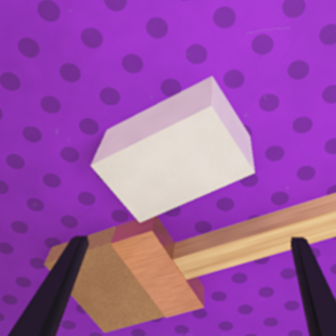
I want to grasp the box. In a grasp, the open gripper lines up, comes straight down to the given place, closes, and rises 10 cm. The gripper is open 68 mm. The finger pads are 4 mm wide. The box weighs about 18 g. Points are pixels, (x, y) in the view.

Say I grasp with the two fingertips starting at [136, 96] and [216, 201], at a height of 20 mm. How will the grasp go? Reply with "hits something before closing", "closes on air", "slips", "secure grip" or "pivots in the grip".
secure grip
